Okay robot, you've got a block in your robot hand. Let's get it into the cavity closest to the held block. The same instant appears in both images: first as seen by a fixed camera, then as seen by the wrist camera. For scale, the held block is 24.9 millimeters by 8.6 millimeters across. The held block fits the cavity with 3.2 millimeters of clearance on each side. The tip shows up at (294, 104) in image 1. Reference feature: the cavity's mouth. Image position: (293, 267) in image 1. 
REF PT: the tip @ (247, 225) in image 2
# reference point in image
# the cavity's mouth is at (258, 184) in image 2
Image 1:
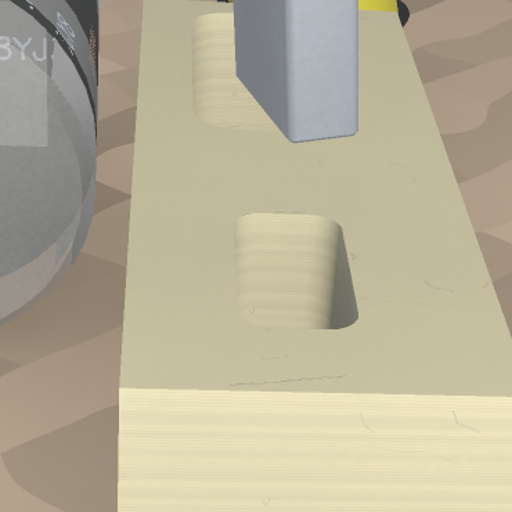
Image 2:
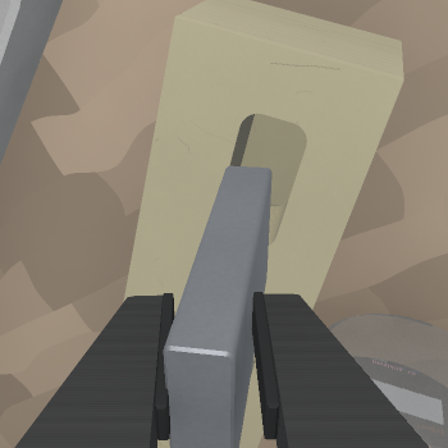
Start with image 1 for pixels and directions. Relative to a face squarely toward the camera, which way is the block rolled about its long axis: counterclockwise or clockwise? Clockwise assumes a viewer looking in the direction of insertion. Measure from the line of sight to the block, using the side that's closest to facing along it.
counterclockwise

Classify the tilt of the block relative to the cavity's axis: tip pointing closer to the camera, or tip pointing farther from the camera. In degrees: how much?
closer, 1.9°

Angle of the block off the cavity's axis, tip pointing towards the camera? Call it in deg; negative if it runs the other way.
1.9

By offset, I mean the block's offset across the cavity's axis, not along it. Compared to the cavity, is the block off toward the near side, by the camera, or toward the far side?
Toward the near side, 1.5 mm.

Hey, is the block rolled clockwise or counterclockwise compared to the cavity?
counterclockwise

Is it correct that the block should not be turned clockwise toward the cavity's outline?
No

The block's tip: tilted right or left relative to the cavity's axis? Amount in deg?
right, 5.2°
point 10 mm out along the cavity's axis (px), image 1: (298, 198)
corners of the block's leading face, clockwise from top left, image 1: (234, 76), (298, 69), (360, 136), (289, 145)
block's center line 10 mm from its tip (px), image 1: (292, 25)
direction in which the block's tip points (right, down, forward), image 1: [0.00, 0.88, 0.48]
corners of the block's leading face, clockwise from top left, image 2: (225, 164), (272, 167), (266, 280), (225, 276)
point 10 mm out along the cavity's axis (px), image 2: (250, 201)
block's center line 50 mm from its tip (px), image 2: (203, 410)
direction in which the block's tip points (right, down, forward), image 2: [0.20, -0.57, 0.80]
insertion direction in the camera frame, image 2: [0.28, -0.51, 0.82]
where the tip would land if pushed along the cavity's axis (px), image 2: (266, 181)
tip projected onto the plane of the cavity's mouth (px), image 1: (281, 272)

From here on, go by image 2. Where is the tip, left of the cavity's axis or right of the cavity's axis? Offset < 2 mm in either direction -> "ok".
ok

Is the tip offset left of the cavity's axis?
no
